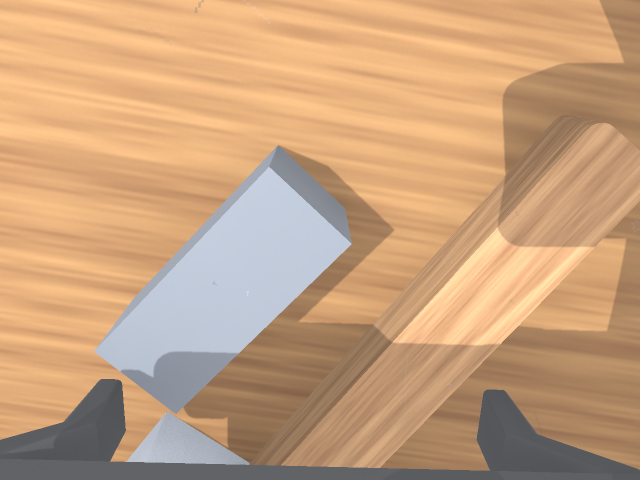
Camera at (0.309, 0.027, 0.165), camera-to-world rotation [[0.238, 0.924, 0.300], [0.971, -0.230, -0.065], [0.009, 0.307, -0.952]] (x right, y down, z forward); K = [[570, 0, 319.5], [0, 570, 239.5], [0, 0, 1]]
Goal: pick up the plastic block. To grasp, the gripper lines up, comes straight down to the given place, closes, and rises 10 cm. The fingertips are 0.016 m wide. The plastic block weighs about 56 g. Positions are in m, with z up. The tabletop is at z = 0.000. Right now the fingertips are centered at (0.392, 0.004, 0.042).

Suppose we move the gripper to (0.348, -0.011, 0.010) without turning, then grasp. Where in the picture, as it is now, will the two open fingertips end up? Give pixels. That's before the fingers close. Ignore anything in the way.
(55, 225) and (372, 235)

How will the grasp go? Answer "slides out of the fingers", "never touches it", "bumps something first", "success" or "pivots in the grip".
success
